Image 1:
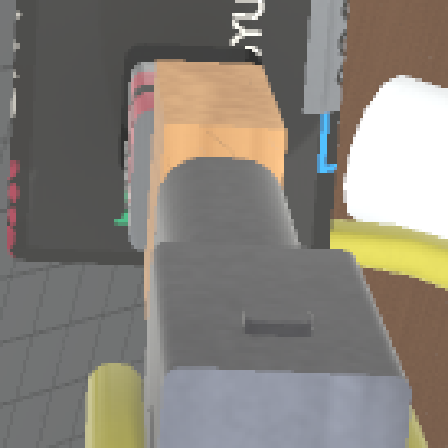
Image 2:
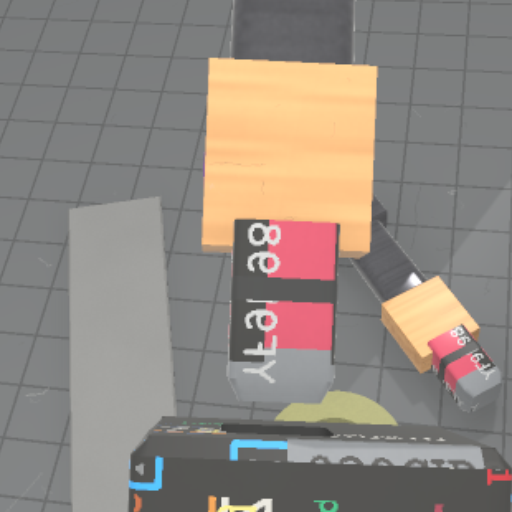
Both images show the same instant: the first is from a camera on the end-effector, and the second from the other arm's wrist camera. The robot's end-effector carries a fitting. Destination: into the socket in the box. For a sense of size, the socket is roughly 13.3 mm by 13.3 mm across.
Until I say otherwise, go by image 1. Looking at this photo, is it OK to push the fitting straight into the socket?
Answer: Yes. It's lined up and straight, so push it straight in.

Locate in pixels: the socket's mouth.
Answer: (190, 112)

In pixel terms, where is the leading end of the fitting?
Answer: (192, 122)

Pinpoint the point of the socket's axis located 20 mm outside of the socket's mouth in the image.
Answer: (201, 169)

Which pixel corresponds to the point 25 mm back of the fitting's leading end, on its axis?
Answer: (206, 197)

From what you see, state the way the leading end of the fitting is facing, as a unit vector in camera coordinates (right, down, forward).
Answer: [-0.02, -0.21, 0.98]

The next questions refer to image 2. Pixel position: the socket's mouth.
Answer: (276, 429)

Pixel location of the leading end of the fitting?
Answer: (277, 400)

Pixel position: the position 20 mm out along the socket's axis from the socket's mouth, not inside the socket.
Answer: (283, 264)

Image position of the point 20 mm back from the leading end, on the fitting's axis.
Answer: (284, 234)

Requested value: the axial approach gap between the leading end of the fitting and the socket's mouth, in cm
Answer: 0.36

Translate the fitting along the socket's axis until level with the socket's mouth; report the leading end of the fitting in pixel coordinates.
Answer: (276, 429)

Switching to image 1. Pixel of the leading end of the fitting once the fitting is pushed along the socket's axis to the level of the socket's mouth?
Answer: (190, 112)
